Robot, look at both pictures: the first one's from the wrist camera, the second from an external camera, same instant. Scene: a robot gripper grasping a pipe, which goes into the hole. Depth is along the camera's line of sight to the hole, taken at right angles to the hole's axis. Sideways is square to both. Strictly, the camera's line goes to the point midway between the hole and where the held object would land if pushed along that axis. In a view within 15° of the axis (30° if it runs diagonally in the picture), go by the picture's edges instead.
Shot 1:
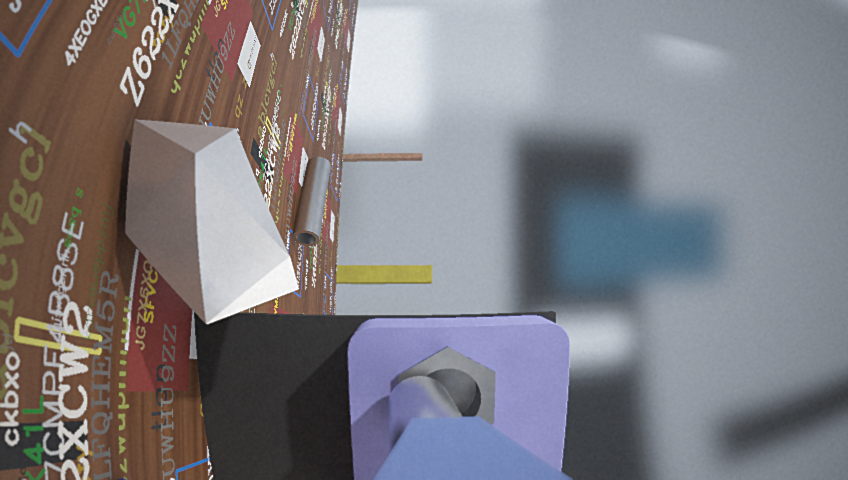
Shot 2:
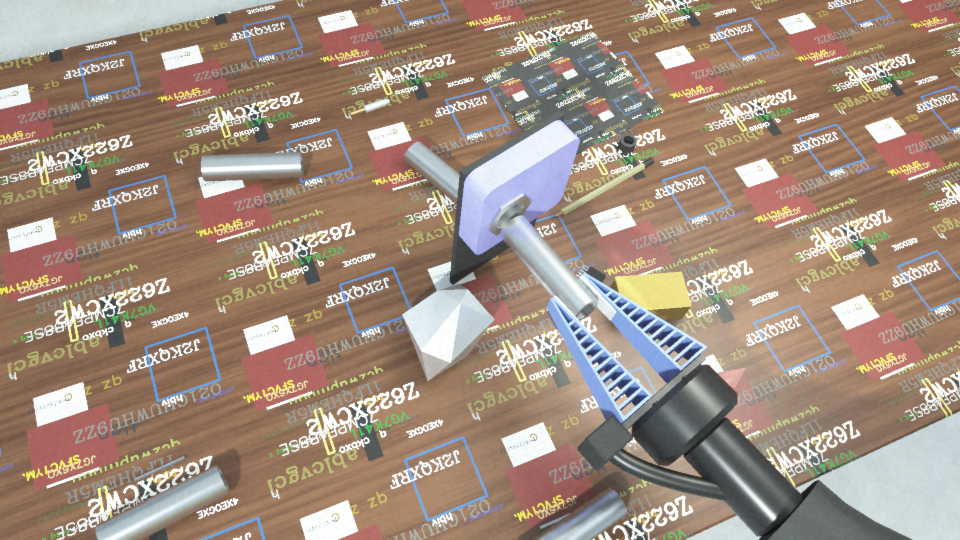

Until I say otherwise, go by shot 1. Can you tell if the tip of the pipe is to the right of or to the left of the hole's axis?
left
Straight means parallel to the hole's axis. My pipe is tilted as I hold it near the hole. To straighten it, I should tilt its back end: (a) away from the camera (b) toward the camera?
a
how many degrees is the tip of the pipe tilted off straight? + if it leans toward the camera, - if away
-3°
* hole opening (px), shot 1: (447, 400)
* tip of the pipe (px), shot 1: (419, 406)
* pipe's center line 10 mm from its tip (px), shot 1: (421, 413)
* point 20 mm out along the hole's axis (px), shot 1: (452, 417)
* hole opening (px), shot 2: (510, 216)
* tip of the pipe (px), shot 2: (512, 227)
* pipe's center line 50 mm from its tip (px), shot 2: (547, 267)
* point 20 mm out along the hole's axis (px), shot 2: (525, 232)
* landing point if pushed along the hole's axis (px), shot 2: (509, 223)
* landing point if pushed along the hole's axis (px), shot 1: (419, 402)
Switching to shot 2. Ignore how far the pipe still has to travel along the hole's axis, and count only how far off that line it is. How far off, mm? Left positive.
5.0 mm
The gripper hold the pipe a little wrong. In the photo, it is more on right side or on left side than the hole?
Left side
